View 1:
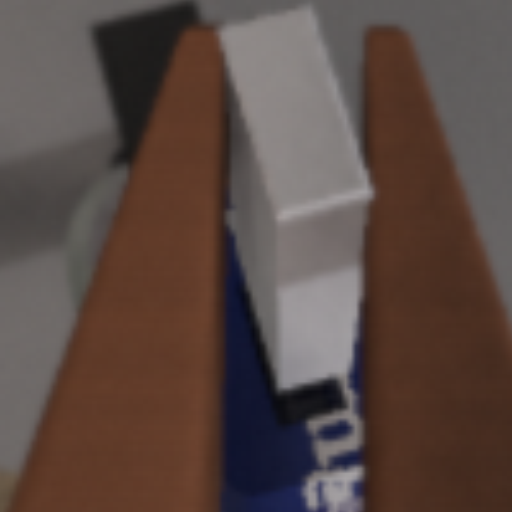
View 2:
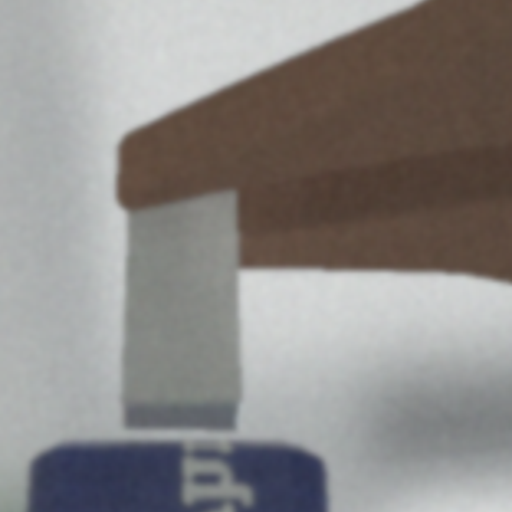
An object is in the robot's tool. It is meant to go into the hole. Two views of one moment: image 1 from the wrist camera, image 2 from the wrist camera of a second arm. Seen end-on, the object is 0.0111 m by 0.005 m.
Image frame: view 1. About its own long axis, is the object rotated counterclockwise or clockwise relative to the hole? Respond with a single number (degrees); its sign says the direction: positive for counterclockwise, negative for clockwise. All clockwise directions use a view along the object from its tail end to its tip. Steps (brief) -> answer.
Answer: Across its tip, its midline runs from (256,316) to (327,297)
Matched to the hole, that would run from (256,316) to (327,297)
So it's rolled about 0°
So: 0

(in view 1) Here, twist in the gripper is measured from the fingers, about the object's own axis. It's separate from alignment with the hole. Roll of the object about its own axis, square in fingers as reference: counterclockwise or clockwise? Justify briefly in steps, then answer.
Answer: Across its tip, its midline runs from (256,316) to (327,297)
Square in the fingers, that would run from (255,306) to (328,307)
So it's rolled about 17° counterclockwise
So: counterclockwise

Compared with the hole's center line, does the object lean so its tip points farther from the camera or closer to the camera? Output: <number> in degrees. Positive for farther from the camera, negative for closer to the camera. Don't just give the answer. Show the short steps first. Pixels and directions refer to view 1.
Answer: If it were straight, the object would be seen about 17° from end-on
It's seen about 17° from end-on
Its tail end leans 17 - 17 = 0°
So: 0

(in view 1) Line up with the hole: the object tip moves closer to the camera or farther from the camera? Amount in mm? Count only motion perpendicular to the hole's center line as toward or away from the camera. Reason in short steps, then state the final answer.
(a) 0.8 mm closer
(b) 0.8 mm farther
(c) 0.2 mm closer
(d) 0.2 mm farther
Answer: View 1: tip at (292,307), hole at (291,345)
View 2: tip at (181,417), hole at (189,483)
Let g be the gap along the axis, d the offset away from view 1's camera, and s the offset to the right in view 1
s ≈ 0.0 mm
In view 1 it looks 2.7 mm out along the axis: 0.27 g + 0.96 d = 2.7
In view 2 it looks 6.0 mm out along the axis: 0.87 g - 0.14 d - 0.48 s = 6.0
Solving: g = 7.0 mm, d = 0.8 mm
So: a
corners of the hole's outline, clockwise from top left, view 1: (235,284), (304,265), (348,408), (278,428)
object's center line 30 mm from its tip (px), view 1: (293,142)
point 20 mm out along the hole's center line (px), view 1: (292,258)
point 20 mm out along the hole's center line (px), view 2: (189,307)
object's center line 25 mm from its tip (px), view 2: (181,219)
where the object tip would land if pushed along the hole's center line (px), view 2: (181,484)
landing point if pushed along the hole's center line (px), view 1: (291,335)

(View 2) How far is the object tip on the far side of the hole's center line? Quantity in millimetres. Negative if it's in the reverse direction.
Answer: 0.2
